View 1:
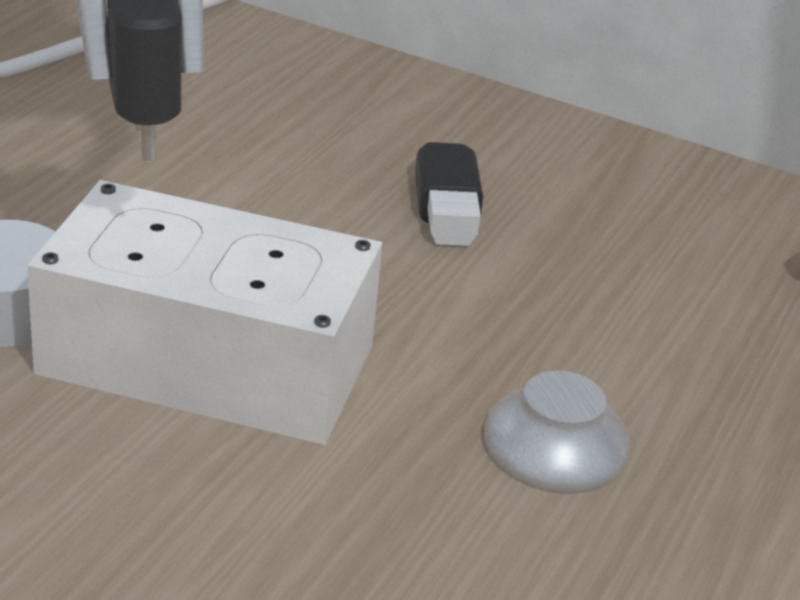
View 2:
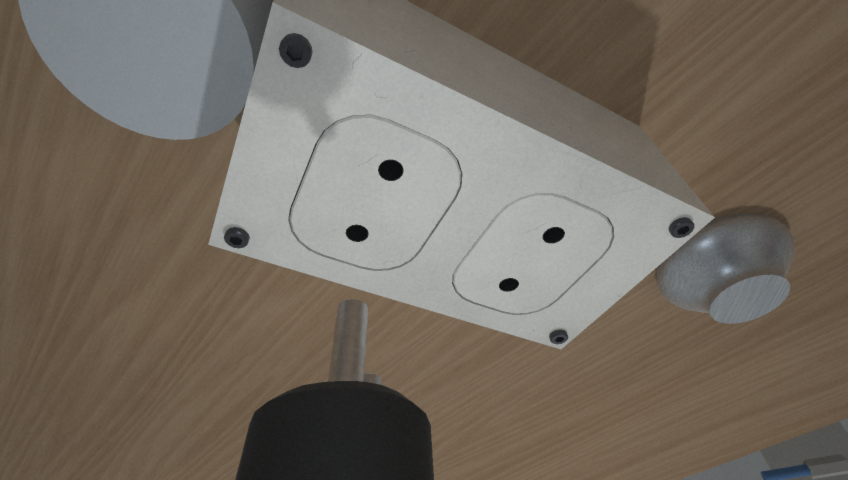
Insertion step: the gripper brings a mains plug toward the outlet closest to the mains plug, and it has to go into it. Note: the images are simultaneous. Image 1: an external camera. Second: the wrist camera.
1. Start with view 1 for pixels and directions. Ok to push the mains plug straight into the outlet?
Not yet. Twist the mains plug 29° clockwise, as seen from its back end. Then guide it straight in.
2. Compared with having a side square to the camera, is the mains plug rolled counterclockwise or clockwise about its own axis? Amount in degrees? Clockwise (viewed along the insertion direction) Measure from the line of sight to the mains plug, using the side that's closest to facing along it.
7° counterclockwise
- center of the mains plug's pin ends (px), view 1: (145,144)
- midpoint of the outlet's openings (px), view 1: (146,241)
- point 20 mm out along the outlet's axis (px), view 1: (146,190)
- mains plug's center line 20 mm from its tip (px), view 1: (144,88)
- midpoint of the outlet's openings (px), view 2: (373,203)
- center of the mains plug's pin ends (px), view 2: (361,345)
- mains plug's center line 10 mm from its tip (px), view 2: (357,405)
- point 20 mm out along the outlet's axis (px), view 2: (368,268)
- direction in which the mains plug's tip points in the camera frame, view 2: [-0.04, -0.66, 0.75]
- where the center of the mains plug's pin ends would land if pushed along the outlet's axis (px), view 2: (372,202)
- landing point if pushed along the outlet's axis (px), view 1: (145,241)
